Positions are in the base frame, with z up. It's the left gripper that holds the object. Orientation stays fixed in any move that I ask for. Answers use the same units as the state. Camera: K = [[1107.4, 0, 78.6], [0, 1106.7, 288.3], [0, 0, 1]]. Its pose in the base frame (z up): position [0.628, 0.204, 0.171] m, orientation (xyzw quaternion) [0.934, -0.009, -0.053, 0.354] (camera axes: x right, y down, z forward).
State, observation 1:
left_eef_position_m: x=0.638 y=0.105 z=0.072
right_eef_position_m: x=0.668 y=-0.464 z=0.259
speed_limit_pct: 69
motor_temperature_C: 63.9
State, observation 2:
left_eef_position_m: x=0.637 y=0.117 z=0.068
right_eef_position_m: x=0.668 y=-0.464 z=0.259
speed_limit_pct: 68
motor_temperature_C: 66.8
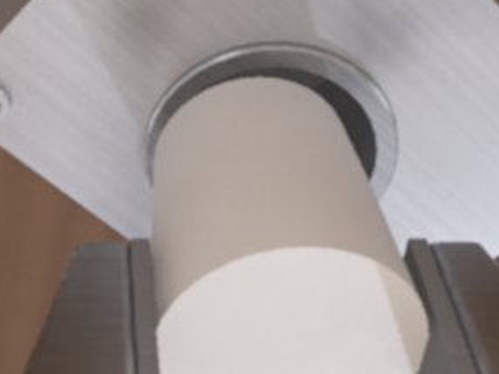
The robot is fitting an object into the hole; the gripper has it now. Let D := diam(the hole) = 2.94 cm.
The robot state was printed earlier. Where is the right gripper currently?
x=0.668 y=-0.464 z=0.259
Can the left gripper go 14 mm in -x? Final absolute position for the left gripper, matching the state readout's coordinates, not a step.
x=0.623 y=0.117 z=0.068
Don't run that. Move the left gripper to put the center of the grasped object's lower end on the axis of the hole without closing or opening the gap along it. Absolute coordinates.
x=0.640 y=0.115 z=0.068
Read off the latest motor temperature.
66.8 C
